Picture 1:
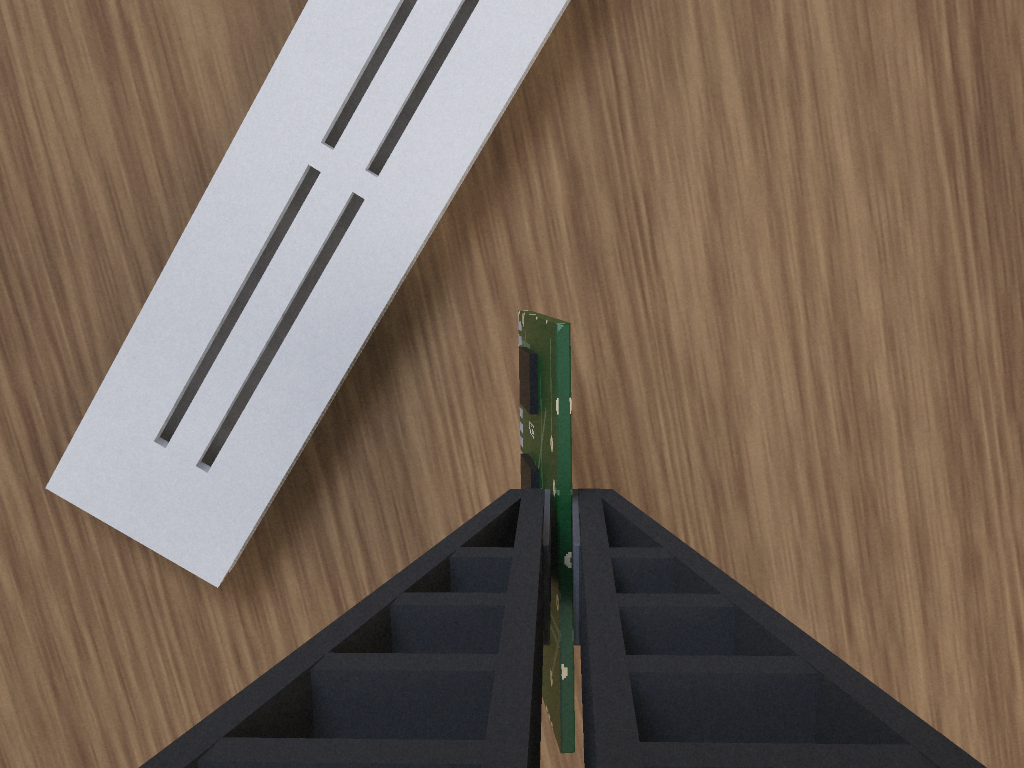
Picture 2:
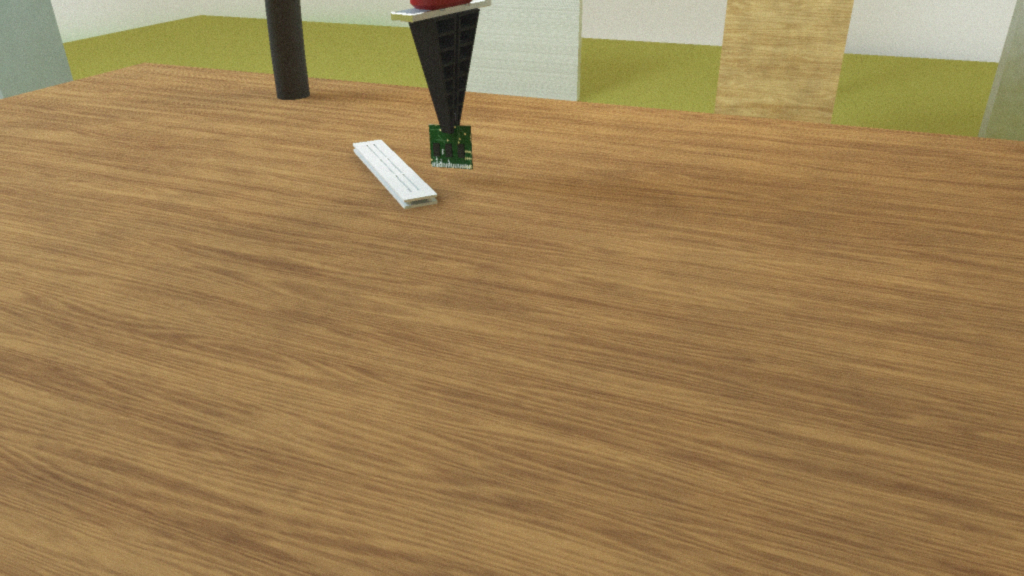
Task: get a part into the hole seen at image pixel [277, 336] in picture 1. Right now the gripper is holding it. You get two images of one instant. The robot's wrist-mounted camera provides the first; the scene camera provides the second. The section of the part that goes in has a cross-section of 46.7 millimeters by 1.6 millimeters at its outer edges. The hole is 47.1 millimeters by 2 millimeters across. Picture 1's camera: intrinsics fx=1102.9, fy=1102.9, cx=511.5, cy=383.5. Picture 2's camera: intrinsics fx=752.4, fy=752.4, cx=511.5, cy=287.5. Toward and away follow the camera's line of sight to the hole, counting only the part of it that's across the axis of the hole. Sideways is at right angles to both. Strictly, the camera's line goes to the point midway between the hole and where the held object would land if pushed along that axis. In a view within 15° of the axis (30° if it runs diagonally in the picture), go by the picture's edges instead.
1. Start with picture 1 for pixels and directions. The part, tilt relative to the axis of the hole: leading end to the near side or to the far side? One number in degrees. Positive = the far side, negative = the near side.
10
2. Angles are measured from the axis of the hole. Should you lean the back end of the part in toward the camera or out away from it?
away
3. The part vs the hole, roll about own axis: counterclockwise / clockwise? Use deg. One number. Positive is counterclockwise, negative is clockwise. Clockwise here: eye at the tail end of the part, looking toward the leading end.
32
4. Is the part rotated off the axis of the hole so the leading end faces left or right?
Left
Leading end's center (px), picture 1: (526, 476)
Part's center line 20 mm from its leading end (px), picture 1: (544, 506)
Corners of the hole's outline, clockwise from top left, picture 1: (352, 191), (364, 199), (207, 472), (195, 465)
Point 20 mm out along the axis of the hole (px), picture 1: (237, 365)
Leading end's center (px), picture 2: (451, 167)
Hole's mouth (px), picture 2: (410, 182)
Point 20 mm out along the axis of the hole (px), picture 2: (409, 160)
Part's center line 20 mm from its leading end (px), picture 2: (450, 145)
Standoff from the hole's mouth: 6 mm
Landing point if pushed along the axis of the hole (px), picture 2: (452, 174)
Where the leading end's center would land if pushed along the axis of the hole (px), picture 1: (527, 464)
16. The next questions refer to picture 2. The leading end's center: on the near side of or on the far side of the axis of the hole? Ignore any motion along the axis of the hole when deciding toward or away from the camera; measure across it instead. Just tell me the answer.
Far side
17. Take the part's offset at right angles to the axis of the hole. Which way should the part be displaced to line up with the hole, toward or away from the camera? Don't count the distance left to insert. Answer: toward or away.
toward
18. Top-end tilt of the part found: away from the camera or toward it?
The top end is tilted 11° away from the camera.
